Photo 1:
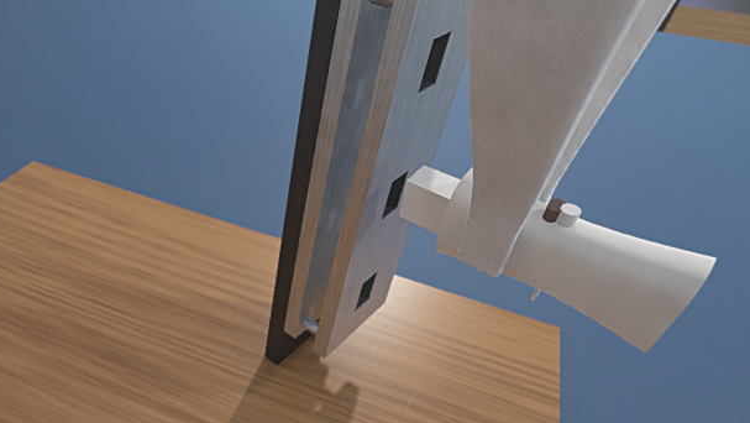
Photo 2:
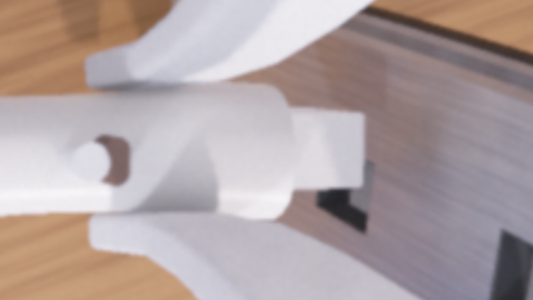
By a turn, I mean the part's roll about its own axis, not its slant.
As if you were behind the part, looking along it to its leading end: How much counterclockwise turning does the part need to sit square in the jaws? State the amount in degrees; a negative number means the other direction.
+6

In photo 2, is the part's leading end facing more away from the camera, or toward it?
away
